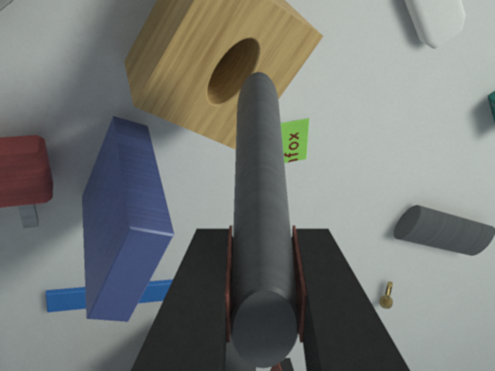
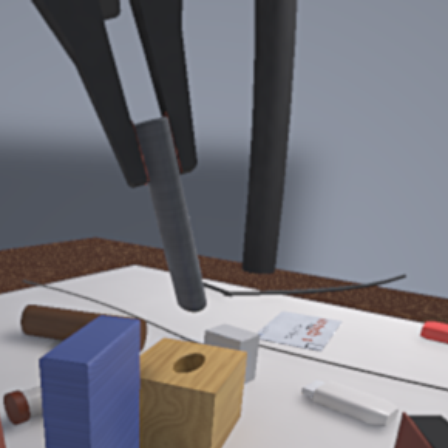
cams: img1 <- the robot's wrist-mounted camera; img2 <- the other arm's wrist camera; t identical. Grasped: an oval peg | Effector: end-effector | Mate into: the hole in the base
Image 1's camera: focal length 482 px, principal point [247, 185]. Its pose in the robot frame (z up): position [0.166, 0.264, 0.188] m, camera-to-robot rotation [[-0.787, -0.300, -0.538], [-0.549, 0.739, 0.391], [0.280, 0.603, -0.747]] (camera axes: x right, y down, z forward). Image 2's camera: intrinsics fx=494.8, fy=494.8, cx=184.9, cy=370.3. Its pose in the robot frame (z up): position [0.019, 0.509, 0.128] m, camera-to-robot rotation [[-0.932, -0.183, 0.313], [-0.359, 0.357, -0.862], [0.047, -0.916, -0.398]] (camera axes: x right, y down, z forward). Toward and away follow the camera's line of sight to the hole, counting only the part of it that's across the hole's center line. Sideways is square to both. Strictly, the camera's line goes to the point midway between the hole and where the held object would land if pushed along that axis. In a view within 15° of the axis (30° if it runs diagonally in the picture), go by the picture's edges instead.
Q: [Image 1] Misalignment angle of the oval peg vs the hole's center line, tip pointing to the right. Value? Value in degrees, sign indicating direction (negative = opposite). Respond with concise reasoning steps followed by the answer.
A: Tip at [257, 111]
50 mm back along its center line: [261, 231]
If it were straight, that would be at [323, 219]
The difference has a component of 58.8 px to the left
At about 4.44 px/mm, that's 58.8 / 4.44 = 13.2 mm
Its back end leans asin(13.2 / 50) = 15° that way, so its tip points to the right
Answer: 15
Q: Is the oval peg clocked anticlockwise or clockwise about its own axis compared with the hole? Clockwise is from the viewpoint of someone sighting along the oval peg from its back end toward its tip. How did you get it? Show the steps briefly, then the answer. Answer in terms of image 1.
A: Across its tip, its midline runs from [238, 111] to [277, 111]
Matched to the hole, that would run from [242, 101] to [273, 120]
So it's rolled about 35° anticlockwise
Answer: Anticlockwise
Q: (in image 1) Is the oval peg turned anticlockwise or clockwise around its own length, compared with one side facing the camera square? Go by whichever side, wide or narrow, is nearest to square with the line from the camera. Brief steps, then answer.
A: Across its tip, its midline runs from [238, 111] to [277, 111]
Square to the camera, that would run from [238, 111] to [277, 110]
So it's rolled about 2° clockwise
Answer: Clockwise
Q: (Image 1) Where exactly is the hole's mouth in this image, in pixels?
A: [232, 73]
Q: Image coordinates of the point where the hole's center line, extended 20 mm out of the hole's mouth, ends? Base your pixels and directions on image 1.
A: [249, 99]
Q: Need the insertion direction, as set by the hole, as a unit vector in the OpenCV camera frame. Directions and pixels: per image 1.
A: [-0.28, -0.60, 0.75]
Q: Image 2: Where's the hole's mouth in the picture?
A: [189, 362]
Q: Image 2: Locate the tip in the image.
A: [191, 302]
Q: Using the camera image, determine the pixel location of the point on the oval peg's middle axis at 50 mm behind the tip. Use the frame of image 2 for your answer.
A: [165, 190]
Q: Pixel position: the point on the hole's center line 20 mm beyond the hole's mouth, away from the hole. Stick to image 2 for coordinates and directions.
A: [191, 322]
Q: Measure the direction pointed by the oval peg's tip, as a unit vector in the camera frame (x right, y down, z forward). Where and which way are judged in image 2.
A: [0.22, 0.85, 0.48]
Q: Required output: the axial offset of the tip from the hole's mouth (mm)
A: 29.0 mm
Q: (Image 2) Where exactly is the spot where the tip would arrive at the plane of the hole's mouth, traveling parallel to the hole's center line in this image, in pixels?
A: [188, 361]
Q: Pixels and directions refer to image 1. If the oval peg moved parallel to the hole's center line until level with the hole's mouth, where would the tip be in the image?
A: [233, 70]
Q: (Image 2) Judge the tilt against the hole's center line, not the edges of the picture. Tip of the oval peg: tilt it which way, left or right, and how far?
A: 15° to the left
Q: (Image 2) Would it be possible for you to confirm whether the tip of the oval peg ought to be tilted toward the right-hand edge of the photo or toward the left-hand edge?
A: It ought to be tilted toward the left-hand edge.
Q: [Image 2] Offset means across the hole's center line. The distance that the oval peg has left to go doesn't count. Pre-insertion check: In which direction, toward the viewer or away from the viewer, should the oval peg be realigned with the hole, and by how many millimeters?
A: Toward the viewer, 1.0 mm
